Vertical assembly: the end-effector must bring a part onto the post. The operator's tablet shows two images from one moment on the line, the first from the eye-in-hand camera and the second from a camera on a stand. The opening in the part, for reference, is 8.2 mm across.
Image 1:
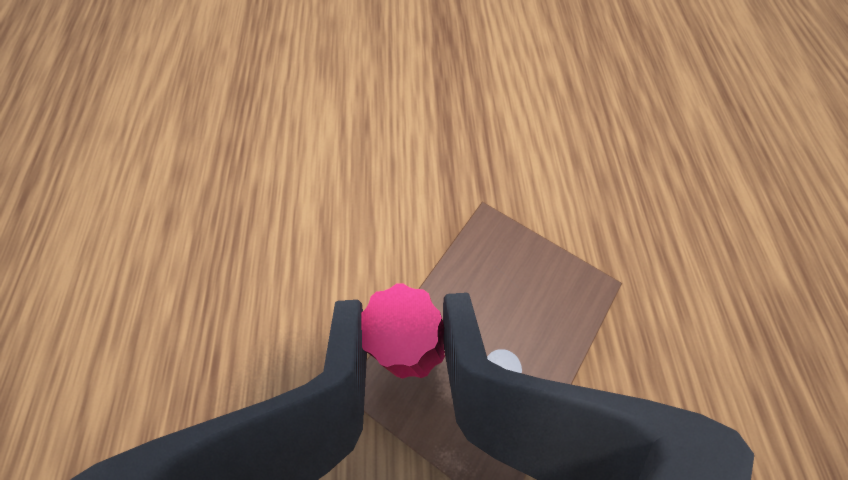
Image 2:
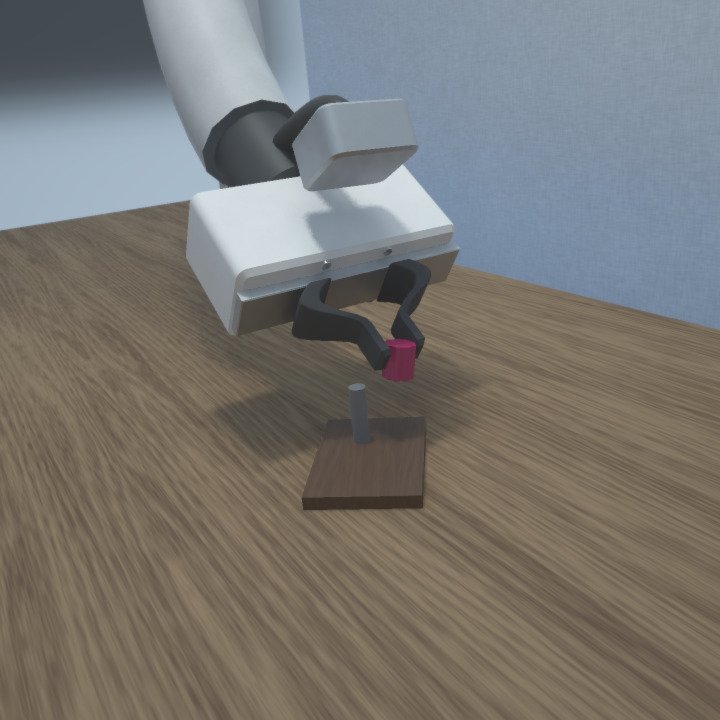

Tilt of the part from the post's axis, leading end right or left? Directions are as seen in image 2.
left
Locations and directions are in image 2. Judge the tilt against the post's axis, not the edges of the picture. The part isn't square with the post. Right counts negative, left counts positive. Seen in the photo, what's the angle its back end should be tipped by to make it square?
7°
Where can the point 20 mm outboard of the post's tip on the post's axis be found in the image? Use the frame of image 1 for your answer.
(527, 349)
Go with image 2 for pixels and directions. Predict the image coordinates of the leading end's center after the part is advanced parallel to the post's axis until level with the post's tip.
(398, 379)
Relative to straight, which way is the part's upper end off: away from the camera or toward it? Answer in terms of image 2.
Its upper end is off away from the camera.
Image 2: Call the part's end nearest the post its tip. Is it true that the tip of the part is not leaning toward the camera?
No
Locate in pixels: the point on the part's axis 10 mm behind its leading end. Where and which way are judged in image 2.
(399, 355)
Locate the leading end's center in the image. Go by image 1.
(412, 342)
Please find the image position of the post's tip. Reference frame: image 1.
(503, 368)
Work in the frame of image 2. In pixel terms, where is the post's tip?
(356, 386)
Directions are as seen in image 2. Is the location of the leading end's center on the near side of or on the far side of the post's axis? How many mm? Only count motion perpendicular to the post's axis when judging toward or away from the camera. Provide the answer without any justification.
4.5 mm to the far side
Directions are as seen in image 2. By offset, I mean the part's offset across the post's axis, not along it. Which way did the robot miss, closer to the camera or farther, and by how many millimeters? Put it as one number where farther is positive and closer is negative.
+4.5 mm
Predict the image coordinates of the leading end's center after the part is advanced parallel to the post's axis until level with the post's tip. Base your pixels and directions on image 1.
(412, 343)
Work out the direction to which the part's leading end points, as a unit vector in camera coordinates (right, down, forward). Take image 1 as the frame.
[0.12, 0.42, 0.90]
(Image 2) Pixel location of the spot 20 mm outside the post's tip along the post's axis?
(352, 345)
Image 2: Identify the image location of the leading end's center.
(397, 376)
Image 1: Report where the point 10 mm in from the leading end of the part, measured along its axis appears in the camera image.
(404, 331)
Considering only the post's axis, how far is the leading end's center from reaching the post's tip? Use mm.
1.5 mm
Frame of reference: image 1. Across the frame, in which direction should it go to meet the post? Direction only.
right
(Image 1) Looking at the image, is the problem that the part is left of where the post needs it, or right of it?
It's left of it.
